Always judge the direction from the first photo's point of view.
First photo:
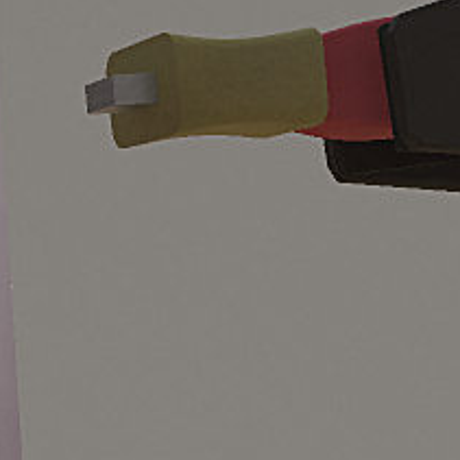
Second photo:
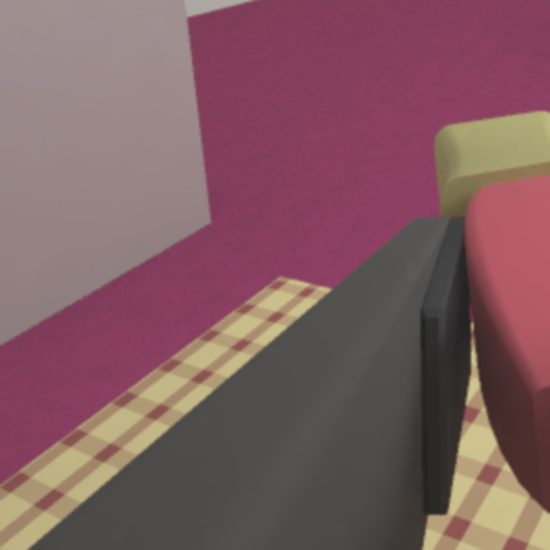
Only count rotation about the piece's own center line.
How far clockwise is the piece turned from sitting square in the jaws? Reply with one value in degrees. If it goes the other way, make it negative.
4
